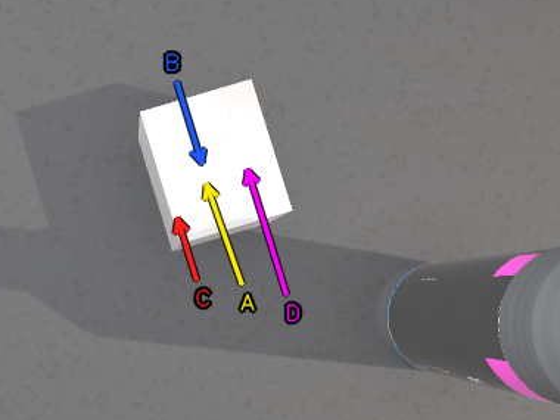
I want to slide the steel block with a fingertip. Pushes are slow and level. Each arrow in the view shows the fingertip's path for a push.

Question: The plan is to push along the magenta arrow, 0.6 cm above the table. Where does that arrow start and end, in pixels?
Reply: From (286, 293) to (247, 170)

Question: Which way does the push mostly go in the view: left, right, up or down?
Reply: up

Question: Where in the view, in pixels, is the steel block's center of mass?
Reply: (209, 171)

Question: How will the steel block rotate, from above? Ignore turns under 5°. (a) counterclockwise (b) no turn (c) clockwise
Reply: a
